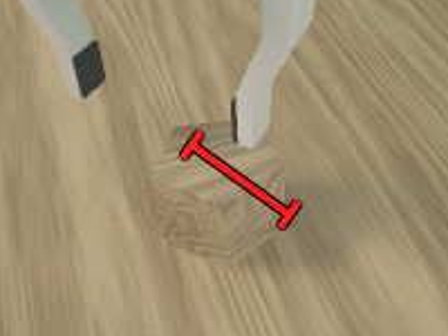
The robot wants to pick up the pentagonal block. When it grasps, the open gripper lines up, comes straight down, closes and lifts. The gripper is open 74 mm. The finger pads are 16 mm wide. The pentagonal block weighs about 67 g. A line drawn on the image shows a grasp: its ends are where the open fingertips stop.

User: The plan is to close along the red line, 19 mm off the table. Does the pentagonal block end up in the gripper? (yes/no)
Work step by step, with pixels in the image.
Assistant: Open fingertips: (191, 145) and (289, 214)
Way in: clear.
The fingers overlap it by 25 mm from their tips.
Width at the pads: 53 mm
Once gripped, the pads press on it about 20° from head-on.
Weight: about 67 g
Center of mass: (219, 189), 15 mm horizontally from the middle of where it's gripped
The pads can hold that.
Answer: yes
